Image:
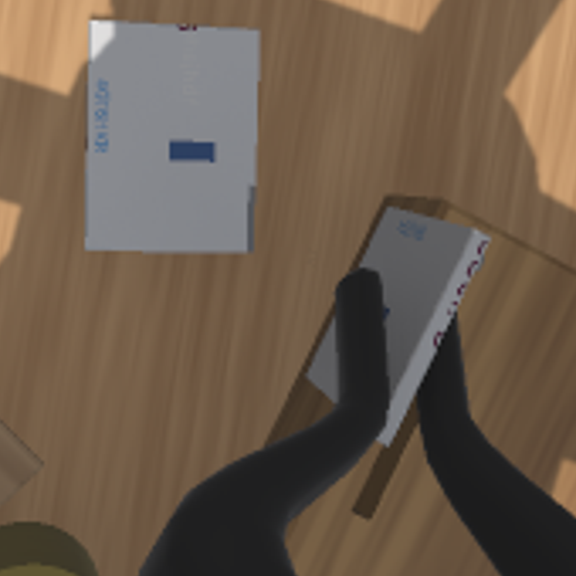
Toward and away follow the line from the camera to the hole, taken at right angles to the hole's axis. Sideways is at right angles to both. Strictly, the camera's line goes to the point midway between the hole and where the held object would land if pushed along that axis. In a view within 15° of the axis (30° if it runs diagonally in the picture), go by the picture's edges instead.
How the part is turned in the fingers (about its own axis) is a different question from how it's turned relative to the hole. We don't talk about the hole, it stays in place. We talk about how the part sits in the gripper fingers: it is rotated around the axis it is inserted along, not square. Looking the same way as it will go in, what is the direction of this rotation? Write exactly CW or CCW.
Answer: CW

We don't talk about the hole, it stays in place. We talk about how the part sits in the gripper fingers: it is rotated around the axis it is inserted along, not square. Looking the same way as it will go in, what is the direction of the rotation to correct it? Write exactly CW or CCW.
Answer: CCW

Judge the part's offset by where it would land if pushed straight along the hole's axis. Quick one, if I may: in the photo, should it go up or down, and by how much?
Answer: Down, 12.9 mm

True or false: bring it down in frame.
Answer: True

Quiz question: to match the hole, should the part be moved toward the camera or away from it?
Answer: Away from it

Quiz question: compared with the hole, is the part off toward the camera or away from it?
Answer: Toward it

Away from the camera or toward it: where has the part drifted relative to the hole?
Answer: Toward it

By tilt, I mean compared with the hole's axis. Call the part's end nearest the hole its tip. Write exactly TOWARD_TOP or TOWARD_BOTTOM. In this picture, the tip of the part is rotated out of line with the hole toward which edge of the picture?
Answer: TOWARD_TOP
